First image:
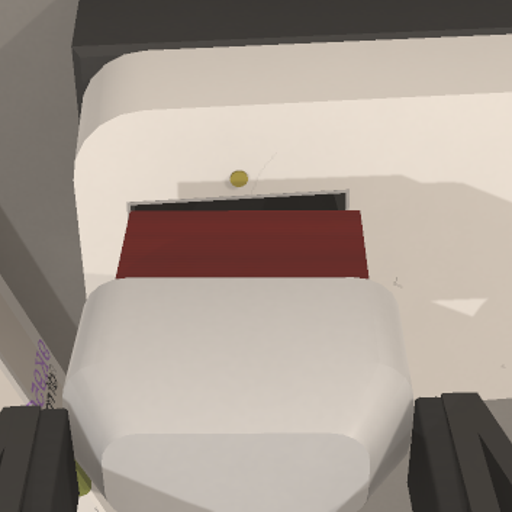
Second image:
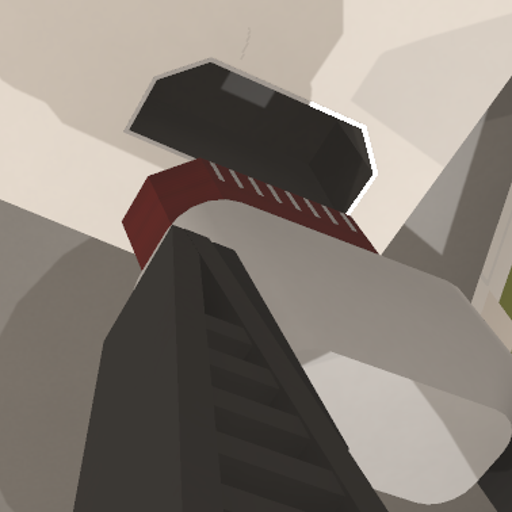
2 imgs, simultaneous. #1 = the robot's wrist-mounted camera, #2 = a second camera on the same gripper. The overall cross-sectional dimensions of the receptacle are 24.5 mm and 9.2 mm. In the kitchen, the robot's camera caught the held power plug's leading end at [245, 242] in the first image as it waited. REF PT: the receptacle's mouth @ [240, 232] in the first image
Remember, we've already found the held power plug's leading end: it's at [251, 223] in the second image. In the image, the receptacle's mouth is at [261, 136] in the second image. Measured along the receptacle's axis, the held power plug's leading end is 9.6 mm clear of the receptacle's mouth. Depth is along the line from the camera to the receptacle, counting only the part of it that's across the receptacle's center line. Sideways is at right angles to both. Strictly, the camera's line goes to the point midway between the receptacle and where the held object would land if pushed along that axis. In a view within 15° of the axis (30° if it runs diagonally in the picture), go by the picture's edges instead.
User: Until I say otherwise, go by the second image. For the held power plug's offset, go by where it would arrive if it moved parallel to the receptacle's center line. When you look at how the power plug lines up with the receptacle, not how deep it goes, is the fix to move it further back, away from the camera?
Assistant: No

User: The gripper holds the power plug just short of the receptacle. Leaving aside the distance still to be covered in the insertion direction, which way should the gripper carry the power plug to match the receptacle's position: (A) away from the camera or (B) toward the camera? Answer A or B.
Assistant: B

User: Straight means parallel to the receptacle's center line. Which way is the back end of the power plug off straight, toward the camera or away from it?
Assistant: Away from the camera, by 4.6°.

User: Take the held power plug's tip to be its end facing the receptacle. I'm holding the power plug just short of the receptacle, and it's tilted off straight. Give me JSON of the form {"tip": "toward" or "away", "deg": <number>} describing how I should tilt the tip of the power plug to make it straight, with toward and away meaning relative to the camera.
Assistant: {"tip": "away", "deg": 4.6}

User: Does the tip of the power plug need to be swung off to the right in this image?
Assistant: Yes.

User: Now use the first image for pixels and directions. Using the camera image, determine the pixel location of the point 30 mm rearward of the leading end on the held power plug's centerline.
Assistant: [236, 460]

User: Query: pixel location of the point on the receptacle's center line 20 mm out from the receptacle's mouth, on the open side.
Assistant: [254, 347]

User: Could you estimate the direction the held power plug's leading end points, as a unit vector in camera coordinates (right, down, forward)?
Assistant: [0.00, -0.48, 0.88]

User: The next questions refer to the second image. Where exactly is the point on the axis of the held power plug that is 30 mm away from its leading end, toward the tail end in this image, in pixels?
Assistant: [365, 415]

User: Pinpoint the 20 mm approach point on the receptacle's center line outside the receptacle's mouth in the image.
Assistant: [308, 226]

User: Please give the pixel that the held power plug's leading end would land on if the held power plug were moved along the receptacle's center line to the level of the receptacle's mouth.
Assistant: [233, 181]

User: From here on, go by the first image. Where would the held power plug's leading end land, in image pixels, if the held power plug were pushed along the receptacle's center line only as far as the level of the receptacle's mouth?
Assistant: [239, 193]

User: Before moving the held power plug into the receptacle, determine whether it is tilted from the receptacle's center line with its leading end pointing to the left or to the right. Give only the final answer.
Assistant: Right

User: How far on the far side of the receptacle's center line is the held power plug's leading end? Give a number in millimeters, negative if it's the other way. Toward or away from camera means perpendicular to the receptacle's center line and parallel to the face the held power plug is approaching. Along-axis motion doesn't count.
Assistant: -5.2
